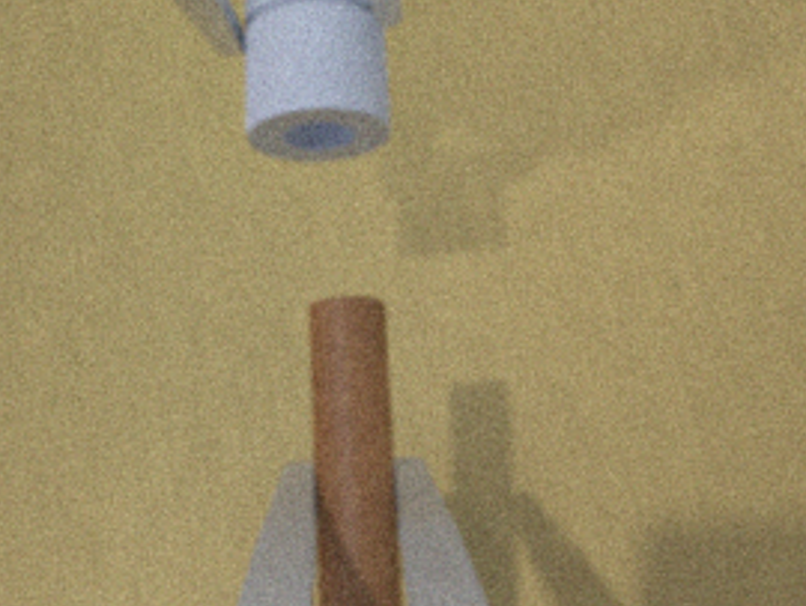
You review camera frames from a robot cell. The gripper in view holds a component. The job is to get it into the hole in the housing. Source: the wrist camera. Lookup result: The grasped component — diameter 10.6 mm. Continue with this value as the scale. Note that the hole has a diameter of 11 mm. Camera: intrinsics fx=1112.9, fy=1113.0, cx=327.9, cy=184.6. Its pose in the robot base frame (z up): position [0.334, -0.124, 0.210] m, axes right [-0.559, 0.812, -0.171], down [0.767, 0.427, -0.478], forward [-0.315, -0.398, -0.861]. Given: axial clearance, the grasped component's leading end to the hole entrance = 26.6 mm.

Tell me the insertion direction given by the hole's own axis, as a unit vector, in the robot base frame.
[-0.81, -0.57, 0.17]

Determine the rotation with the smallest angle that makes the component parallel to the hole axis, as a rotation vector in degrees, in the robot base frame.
[0, 0, 0]

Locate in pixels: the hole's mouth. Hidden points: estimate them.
[319, 136]

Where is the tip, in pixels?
[346, 305]

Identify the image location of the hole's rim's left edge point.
[282, 138]

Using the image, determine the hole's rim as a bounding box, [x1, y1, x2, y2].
[282, 122, 355, 150]

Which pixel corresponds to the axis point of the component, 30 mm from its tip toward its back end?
[357, 532]

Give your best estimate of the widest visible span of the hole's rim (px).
74 px

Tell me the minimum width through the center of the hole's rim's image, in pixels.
28 px

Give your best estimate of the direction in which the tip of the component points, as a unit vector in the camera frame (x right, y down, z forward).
[-0.04, -0.94, 0.34]

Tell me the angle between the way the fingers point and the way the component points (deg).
55 degrees

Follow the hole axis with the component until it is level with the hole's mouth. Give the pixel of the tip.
[338, 126]

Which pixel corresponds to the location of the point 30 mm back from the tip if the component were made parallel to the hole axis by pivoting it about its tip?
[357, 532]

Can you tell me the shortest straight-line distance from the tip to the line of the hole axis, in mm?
4.6 mm
